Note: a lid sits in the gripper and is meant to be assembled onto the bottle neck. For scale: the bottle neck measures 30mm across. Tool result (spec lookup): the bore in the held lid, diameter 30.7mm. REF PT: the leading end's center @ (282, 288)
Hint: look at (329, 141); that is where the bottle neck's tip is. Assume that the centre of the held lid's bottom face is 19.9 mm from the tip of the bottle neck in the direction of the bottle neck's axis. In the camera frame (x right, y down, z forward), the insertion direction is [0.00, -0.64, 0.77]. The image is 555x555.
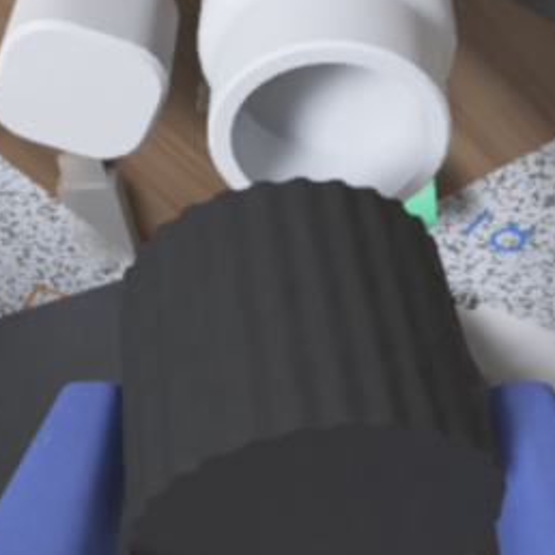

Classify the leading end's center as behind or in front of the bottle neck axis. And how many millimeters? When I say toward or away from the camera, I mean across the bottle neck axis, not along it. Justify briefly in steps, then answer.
Leading end at (282, 288), bottle neck at (329, 141)
Gap along the axis ≈ 19.9 mm
Pushed straight on, it lands at (284, 167)
Its miss has a component of 26.6 px away from the viewer
Scale that way ≈ 5.94 px/mm
Offset = 26.6 / 5.94 = 4.5 mm
Answer: behind, 4.5 mm
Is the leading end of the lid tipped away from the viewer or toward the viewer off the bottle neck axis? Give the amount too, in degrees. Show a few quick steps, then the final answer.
Leading end at (282, 288)
20 mm back along its center line: (307, 447)
If it were straight, that would be at (279, 443)
The difference has a component of 5.8 px away from the viewer
At about 5.79 px/mm, that's 5.8 / 5.79 = 1.0 mm
Its back end leans asin(1.0 / 20) = 3° that way, so its leading end points toward the viewer
Answer: toward, 3°
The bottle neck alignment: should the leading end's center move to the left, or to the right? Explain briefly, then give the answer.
Leading end at (282, 288), bottle neck at (329, 141)
Gap along the axis ≈ 19.9 mm
Pushed straight on, it lands at (284, 167)
Its miss has a component of 44.9 px to the left
Scale that way ≈ 8.04 px/mm
Offset = 44.9 / 8.04 = 5.6 mm
Answer: right
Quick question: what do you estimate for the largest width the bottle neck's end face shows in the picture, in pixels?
233 px
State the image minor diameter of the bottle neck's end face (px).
174 px
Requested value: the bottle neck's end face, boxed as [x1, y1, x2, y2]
[213, 48, 446, 222]
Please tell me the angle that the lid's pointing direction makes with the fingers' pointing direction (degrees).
9°
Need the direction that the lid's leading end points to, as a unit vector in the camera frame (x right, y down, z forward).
[-0.14, -0.67, 0.73]
